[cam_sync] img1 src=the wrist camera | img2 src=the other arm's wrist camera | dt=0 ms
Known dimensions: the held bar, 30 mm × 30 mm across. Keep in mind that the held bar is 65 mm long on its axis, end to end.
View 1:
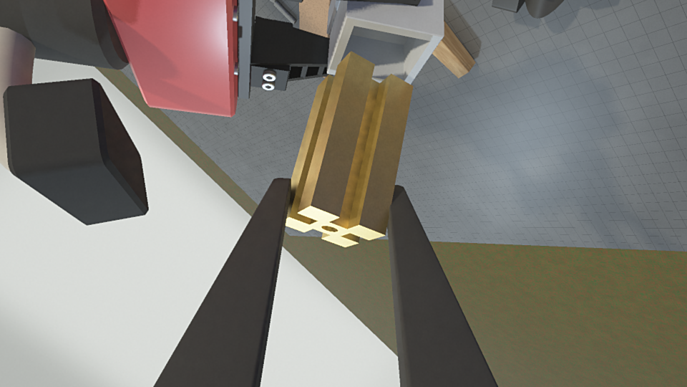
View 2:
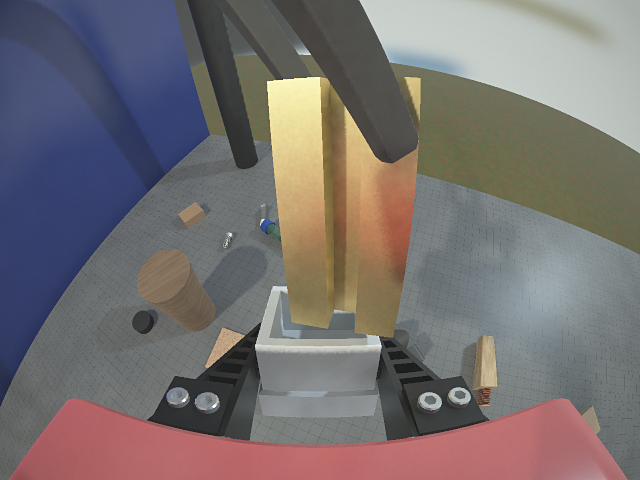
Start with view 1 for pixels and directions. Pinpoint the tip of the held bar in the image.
x=363, y=86
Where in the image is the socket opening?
x=380, y=56
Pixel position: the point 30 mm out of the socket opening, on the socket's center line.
x=378, y=122
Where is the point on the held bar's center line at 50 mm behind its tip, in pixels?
x=338, y=192
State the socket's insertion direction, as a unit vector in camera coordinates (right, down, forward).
[0.06, -0.95, 0.31]
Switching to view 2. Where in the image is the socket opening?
x=318, y=311
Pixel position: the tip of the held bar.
x=350, y=297
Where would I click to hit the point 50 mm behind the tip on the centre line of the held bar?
x=353, y=139
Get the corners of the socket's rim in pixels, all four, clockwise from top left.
x=280, y=290, x=356, y=290, x=367, y=338, x=269, y=338
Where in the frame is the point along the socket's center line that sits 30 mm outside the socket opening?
x=318, y=230
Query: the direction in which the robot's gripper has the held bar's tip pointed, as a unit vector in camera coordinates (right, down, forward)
[0.04, 0.88, 0.46]
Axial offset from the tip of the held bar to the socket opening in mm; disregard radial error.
8 mm
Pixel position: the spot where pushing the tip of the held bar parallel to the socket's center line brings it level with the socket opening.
x=349, y=318
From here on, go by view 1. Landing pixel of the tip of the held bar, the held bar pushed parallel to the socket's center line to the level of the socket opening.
x=364, y=69
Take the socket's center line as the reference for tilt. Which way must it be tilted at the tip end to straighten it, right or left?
left
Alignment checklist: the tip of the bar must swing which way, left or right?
left
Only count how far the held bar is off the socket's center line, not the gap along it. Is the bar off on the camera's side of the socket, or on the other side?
the other side
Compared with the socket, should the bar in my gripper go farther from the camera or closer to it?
It should go closer to the camera.
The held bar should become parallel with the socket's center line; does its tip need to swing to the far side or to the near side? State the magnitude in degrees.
Near side, 5 deg
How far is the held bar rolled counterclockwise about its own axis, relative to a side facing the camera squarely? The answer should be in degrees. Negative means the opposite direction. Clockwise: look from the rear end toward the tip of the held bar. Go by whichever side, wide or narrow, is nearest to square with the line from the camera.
-23
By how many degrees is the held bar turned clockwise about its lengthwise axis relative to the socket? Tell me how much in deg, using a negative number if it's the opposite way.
16
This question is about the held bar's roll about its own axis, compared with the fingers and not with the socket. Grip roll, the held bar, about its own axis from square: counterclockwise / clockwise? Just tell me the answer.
Clockwise
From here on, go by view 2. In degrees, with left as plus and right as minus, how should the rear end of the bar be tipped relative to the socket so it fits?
-2°
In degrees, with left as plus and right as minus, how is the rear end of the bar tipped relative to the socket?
+2°
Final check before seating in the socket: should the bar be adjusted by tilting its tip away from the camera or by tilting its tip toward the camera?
It should be adjusted by tilting its tip 10° toward the camera.
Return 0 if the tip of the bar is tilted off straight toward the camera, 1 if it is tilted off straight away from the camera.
1
